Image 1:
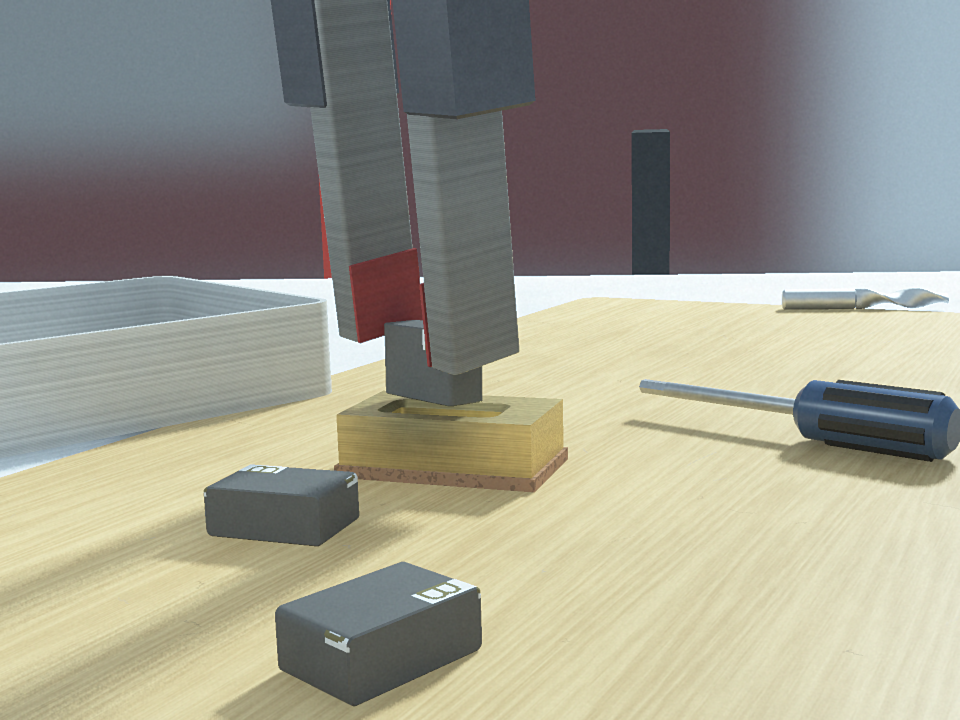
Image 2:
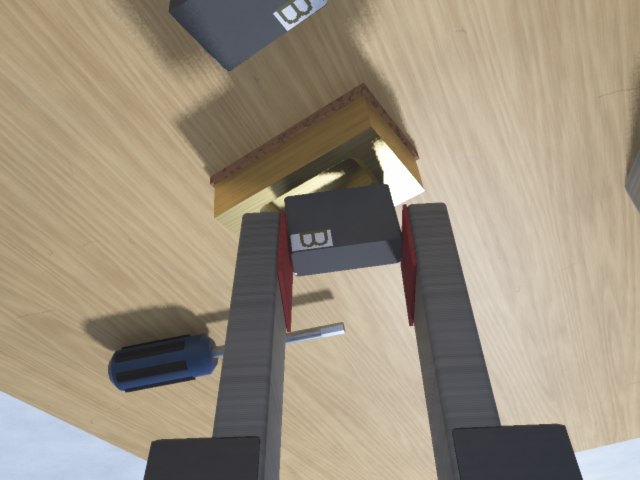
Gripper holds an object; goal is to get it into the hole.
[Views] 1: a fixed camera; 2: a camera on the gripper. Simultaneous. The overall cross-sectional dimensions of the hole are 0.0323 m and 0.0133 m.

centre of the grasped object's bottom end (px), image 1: (433, 397)
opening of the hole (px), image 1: (444, 407)
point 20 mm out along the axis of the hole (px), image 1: (441, 338)
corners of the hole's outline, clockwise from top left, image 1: (382, 410), (400, 400), (505, 405), (490, 416)
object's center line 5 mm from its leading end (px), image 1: (432, 380)
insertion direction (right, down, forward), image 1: [0.03, 0.98, 0.18]
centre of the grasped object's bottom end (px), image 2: (337, 202)
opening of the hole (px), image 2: (319, 198)
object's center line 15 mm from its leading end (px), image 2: (344, 241)
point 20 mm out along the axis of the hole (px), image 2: (325, 249)
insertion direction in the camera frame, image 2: [-0.10, -0.76, 0.64]
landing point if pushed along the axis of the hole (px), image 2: (336, 197)
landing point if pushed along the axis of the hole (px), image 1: (433, 405)

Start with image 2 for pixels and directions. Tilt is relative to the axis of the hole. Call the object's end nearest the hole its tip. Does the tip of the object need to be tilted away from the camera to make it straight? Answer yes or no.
yes

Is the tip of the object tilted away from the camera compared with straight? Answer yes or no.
no

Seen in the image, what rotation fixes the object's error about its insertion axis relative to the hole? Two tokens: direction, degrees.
anticlockwise 31.0

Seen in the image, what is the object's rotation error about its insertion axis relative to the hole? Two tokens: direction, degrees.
clockwise 31.0
